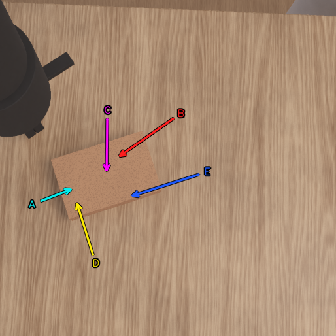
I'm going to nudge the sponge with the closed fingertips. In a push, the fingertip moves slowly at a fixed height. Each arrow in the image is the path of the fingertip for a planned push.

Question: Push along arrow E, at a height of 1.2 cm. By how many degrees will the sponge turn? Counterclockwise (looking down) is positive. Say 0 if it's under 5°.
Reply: -18
